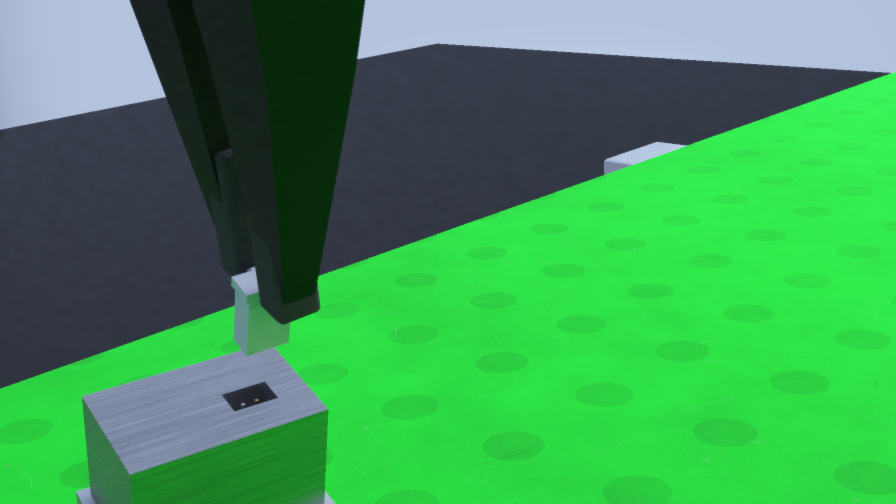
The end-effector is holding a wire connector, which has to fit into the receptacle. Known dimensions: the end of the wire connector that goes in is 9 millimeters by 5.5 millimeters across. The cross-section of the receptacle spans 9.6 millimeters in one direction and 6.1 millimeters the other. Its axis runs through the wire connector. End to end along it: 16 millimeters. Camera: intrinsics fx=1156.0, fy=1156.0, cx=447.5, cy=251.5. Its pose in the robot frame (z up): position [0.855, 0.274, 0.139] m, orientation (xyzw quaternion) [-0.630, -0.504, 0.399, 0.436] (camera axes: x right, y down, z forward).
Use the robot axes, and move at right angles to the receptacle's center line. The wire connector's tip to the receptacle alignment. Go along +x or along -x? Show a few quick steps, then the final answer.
Move right ≈ -2.1 mm, along [0.02, 0.99, -0.12]
Move to the far side ≈ 5.0 mm, along [-0.97, 0.05, 0.24]
x: -2.1 × 0.02 + 5.0 × -0.97 = -4.9 mm
Answer: -x
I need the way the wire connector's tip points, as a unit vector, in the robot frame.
[-0.36, -0.14, -0.92]
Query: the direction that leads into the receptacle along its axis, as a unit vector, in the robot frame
[-0.24, -0.11, -0.96]
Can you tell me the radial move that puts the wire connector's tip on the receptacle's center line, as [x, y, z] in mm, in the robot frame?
[-4.9, -1.9, 1.4]
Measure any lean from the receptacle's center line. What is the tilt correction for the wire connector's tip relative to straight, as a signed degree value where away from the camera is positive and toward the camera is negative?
-7°
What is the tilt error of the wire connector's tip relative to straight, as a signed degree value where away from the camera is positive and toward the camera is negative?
+7°
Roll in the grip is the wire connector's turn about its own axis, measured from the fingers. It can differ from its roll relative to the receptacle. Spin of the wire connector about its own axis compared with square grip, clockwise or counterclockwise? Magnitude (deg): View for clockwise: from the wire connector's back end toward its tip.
Counterclockwise, 2°
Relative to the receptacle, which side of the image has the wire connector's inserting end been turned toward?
Left
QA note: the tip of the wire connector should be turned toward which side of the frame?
Right
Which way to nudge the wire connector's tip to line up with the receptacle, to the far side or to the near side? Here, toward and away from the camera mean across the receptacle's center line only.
Far side
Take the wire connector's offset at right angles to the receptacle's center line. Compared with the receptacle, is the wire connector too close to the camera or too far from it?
Too close
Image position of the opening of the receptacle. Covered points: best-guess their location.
[249, 396]
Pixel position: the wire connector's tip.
[261, 341]
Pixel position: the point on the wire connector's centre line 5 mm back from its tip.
[262, 322]
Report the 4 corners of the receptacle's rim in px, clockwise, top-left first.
[221, 394], [264, 381], [278, 397], [234, 411]
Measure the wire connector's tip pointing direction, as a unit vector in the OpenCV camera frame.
[-0.14, 0.79, 0.59]
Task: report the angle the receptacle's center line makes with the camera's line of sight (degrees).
52°
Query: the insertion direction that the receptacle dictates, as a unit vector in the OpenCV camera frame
[-0.09, 0.86, 0.50]
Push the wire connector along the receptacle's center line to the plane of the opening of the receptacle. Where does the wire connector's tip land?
[260, 411]
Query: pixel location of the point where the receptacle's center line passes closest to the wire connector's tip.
[249, 327]
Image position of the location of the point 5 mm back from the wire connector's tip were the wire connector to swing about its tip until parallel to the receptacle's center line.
[261, 320]
